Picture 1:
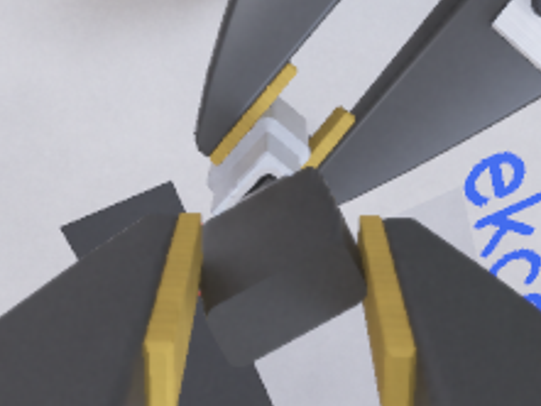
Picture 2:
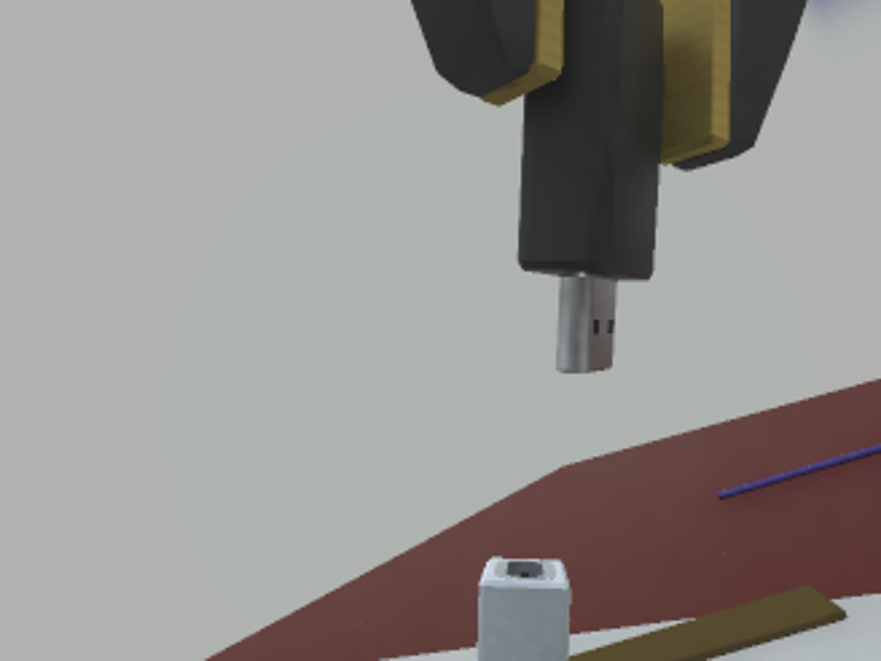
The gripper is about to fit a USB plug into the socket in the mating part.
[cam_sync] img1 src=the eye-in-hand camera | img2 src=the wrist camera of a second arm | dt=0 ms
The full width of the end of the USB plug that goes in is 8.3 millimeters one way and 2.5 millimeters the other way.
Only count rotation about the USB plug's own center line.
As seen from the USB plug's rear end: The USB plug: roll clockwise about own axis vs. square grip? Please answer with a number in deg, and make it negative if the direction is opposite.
-28

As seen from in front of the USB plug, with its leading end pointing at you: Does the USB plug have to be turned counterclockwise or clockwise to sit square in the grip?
counterclockwise

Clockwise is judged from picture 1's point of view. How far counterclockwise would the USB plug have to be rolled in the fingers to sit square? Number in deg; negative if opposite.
-28
